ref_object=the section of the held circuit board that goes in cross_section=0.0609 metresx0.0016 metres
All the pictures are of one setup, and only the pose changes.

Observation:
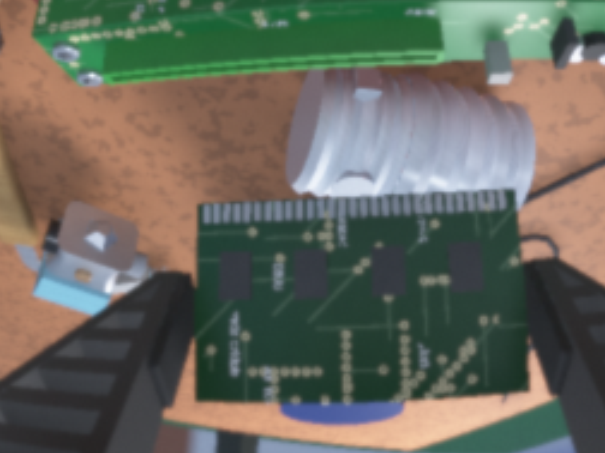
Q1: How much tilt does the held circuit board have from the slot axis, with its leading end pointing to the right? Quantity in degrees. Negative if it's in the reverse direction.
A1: 0

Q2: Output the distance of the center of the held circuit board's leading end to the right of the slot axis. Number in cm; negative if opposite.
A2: 1.58

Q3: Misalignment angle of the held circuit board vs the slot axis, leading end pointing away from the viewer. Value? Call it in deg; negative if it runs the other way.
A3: 0

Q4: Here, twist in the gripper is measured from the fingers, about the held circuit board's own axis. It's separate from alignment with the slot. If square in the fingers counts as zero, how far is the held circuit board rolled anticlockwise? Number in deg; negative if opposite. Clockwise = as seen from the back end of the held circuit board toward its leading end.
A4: 2

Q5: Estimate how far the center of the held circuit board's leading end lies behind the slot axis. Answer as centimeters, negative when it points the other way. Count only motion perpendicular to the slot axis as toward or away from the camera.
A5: 1.23

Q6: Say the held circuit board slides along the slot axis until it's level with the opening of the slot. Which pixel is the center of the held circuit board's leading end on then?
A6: (350, 93)

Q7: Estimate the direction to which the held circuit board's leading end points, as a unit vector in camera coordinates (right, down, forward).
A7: [-0.02, -0.96, 0.29]

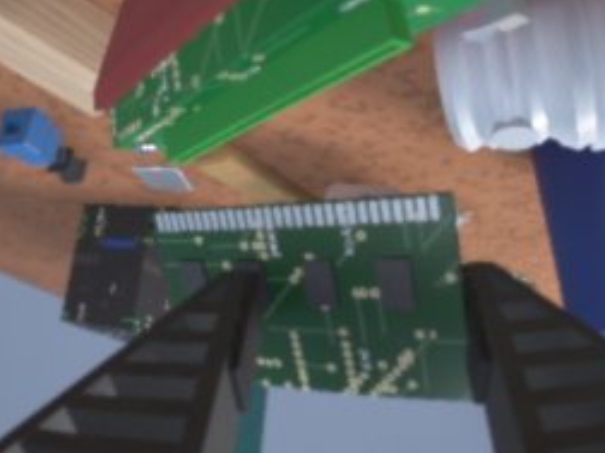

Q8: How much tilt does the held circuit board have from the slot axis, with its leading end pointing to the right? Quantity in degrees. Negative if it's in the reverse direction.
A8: -2

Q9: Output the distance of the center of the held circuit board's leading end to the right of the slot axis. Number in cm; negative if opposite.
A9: 0.04

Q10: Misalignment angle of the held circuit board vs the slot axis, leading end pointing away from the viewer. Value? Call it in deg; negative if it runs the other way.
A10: -20

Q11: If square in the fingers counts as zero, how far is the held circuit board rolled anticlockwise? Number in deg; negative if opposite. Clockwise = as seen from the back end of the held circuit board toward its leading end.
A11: 23

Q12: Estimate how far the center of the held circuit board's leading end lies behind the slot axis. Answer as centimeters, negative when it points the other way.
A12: 0.44

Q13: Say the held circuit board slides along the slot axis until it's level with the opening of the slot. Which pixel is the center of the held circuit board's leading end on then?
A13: (266, 122)

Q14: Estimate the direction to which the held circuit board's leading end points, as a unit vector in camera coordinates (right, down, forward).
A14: [-0.18, -0.97, -0.19]

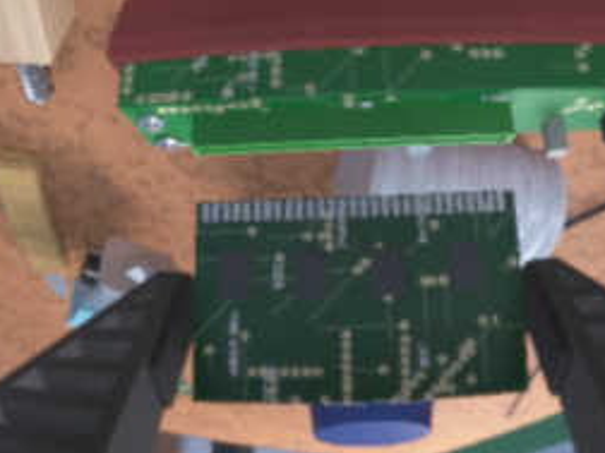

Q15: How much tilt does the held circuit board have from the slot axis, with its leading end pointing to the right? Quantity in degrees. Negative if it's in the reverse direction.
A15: 0

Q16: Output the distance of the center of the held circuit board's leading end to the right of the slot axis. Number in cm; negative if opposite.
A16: 0.00

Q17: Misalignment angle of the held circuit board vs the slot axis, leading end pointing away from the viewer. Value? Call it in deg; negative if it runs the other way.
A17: 0

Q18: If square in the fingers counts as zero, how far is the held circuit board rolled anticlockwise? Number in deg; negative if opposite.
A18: 0

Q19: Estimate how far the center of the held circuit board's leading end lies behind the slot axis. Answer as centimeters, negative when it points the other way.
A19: 0.00

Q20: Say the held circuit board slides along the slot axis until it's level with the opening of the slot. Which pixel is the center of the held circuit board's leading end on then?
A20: (353, 144)

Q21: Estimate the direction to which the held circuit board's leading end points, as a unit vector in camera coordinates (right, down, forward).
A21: [-0.02, -0.95, 0.31]

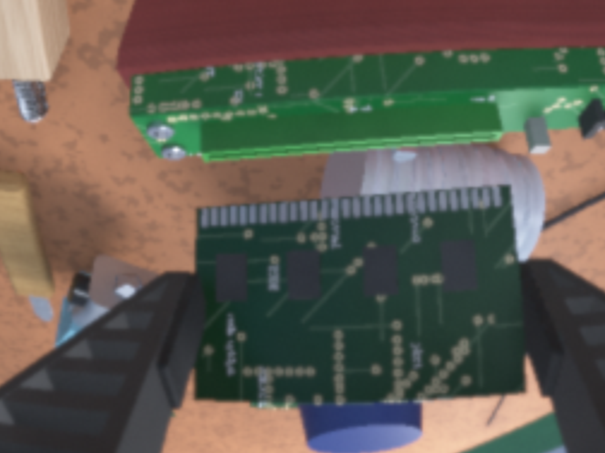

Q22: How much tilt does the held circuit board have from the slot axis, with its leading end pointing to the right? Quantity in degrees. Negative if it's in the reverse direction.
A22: 3

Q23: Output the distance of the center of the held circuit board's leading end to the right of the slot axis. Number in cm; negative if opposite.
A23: -0.22

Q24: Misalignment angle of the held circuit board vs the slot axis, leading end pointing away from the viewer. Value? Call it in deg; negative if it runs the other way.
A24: -2

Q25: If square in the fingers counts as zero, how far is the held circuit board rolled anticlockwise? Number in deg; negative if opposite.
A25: 7

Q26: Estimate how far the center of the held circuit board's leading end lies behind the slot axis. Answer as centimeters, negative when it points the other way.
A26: -0.70

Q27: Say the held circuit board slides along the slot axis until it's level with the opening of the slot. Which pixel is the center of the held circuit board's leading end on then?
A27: (342, 133)

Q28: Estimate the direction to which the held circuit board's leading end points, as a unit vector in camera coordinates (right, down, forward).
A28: [-0.02, -0.95, 0.31]

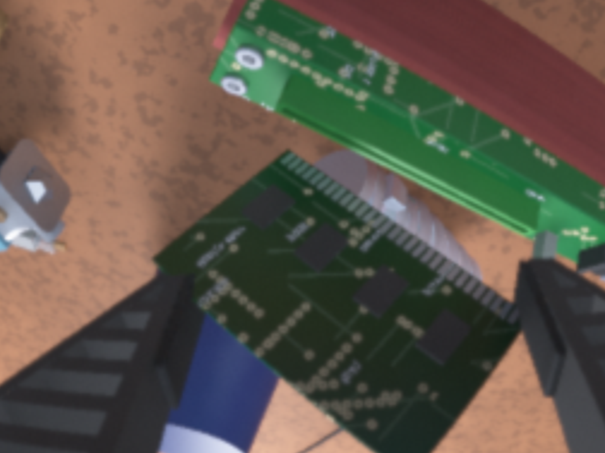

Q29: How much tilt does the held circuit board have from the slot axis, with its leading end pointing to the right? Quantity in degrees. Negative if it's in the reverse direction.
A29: 24

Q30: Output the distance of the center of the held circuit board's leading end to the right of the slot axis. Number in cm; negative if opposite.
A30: 0.00

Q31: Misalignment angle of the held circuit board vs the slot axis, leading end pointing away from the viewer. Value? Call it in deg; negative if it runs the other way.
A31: 13

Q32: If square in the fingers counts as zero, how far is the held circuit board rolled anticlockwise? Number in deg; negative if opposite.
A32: -8

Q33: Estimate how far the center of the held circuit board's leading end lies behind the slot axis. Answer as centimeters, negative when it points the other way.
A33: -0.01

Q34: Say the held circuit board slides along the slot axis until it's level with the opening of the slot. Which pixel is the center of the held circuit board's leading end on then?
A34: (416, 175)

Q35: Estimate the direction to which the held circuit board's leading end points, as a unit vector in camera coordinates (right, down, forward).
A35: [0.66, -0.57, 0.50]

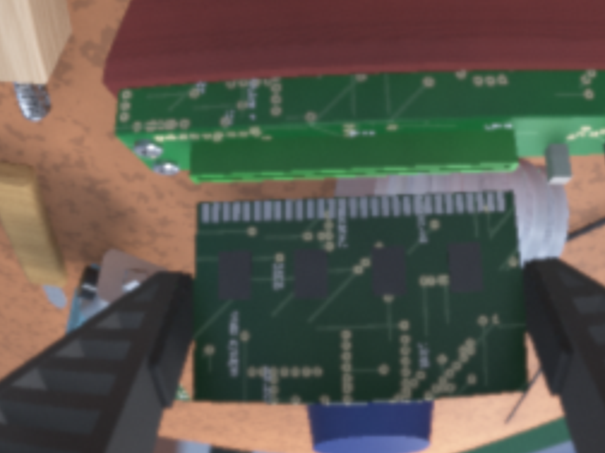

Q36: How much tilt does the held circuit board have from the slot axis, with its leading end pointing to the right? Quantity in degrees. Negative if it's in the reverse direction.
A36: 0

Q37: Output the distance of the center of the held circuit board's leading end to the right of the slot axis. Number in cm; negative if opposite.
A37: 0.00

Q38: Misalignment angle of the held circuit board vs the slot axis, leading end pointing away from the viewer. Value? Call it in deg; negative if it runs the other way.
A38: 0

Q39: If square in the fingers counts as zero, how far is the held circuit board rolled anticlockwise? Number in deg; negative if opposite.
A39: 0

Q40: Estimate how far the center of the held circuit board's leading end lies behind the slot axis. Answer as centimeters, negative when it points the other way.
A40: -0.01

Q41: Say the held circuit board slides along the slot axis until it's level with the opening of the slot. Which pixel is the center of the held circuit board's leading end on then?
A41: (354, 173)

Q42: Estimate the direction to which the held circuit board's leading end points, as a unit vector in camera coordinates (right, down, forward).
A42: [-0.02, -0.95, 0.31]

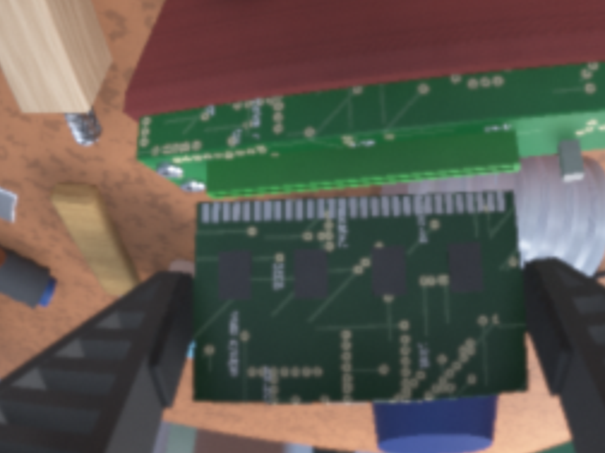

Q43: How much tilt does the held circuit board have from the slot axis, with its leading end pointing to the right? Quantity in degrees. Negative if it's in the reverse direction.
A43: 0

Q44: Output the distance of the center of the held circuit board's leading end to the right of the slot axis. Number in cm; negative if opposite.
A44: -0.06

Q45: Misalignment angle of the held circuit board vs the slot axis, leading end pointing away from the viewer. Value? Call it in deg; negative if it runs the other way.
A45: 0

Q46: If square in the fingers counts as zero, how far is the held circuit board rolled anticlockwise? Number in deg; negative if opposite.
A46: 0

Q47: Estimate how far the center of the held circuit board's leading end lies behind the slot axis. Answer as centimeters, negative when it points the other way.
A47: -0.42

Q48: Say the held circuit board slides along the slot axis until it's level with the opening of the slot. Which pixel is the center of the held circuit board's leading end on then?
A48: (354, 176)

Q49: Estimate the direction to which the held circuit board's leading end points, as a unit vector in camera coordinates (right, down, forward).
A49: [-0.02, -0.95, 0.31]

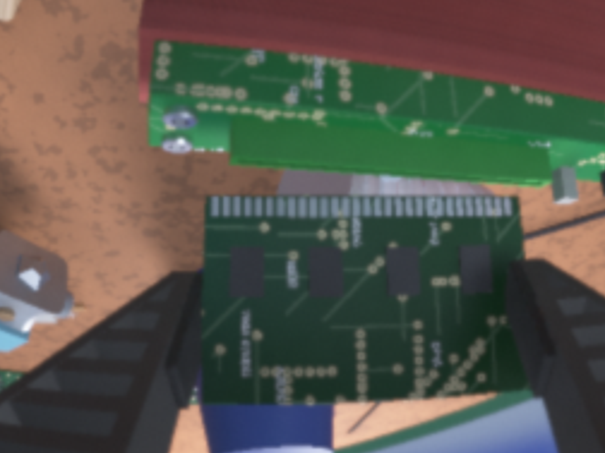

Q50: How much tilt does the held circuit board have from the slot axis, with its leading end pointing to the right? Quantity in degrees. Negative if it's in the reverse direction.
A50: 0

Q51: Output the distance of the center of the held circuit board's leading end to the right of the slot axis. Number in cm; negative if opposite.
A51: -0.74

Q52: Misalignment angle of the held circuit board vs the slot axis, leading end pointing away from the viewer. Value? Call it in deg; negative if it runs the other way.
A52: 0

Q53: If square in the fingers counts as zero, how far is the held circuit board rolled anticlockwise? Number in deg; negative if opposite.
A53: -8

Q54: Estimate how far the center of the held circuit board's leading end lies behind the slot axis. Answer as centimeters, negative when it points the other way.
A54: 0.51

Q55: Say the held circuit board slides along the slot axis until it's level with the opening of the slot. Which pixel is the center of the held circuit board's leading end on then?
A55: (367, 184)

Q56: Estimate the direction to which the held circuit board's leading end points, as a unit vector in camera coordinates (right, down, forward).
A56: [-0.02, -0.95, 0.31]
